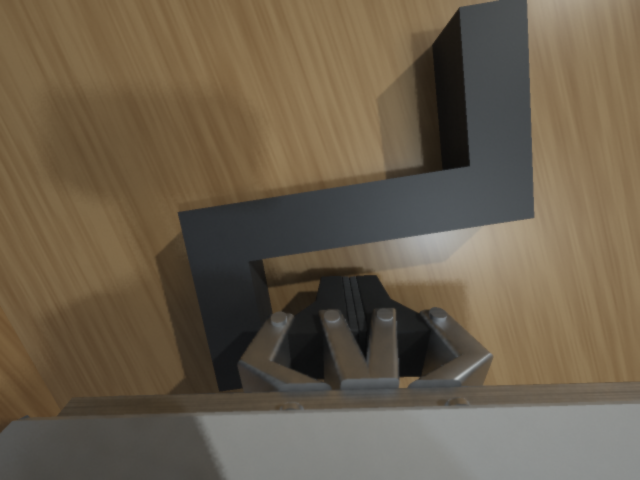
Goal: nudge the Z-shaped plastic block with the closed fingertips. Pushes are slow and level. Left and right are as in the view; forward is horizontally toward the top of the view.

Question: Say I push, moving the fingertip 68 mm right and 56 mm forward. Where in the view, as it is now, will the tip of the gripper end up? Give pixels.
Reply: (542, 146)

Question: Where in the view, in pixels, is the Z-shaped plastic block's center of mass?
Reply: (352, 213)

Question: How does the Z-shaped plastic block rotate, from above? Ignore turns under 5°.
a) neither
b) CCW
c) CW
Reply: b
